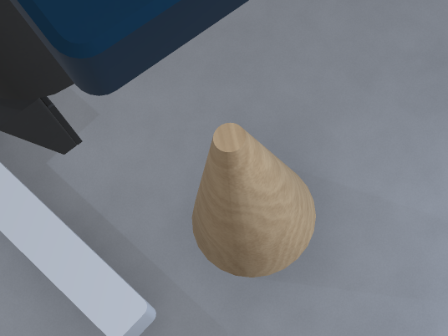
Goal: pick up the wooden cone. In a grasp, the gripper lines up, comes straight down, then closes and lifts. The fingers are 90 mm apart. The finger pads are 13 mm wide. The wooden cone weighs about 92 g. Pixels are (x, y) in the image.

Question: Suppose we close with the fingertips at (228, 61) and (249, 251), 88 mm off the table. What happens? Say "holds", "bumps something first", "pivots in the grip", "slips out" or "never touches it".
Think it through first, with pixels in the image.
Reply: Way in: clear.
The fingers overlap it by 17 mm from their tips.
Width at the pads: 21 mm
Once gripped, the pads press on it about 15° from head-on.
Weight: about 92 g
Center of mass: (247, 196), 2 mm horizontally from the middle of where it's gripped
The pads can hold that.
Answer: holds
